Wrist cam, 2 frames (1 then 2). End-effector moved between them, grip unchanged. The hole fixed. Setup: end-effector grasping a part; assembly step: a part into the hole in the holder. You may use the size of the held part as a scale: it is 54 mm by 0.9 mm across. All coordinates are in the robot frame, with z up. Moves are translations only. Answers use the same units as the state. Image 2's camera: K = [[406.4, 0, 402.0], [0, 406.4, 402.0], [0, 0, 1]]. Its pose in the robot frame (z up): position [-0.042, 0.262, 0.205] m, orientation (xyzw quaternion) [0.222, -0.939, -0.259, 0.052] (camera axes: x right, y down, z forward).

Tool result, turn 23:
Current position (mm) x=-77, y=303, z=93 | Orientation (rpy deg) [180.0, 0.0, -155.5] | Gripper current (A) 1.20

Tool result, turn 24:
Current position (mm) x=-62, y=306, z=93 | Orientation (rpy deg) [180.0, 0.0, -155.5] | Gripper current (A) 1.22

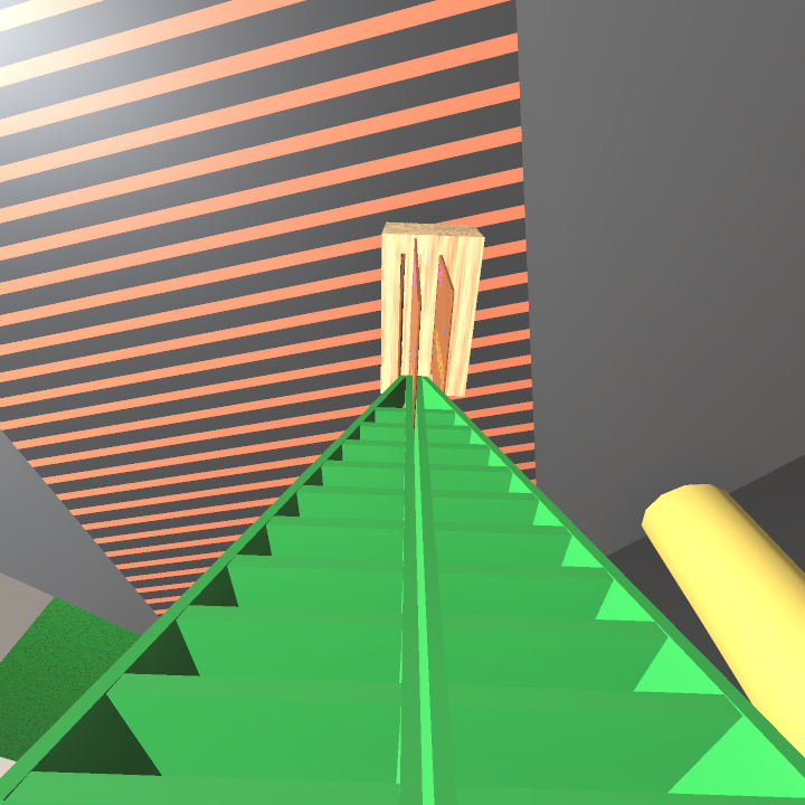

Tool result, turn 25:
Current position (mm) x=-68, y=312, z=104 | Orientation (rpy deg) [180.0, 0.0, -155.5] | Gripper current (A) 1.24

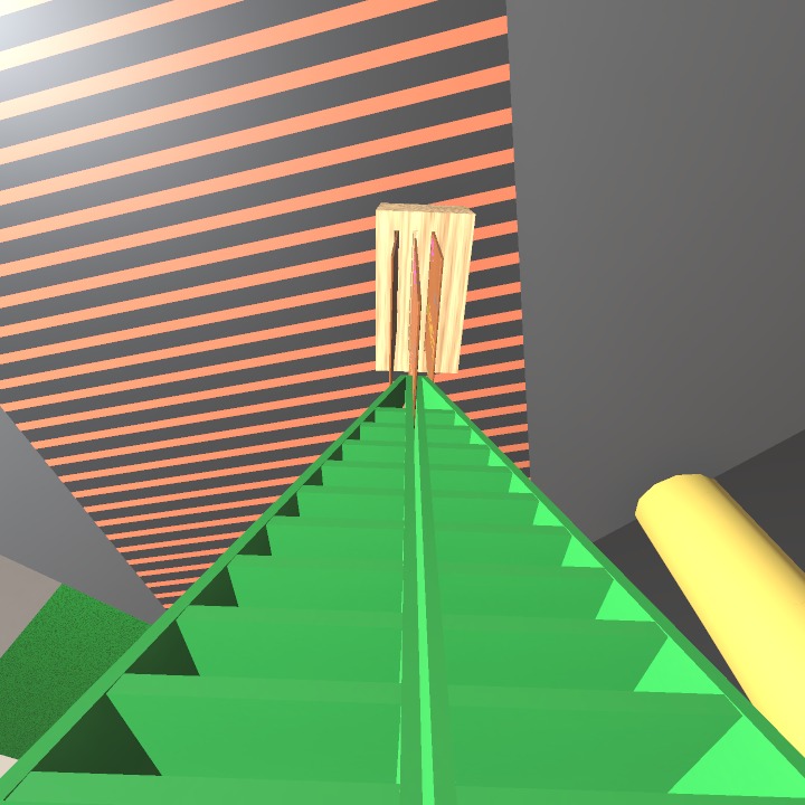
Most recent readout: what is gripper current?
1.24 A
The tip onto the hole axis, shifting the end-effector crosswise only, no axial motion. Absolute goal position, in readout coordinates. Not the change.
x=-68, y=312, z=104
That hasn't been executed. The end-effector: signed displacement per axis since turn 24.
x=-6, y=6, z=11
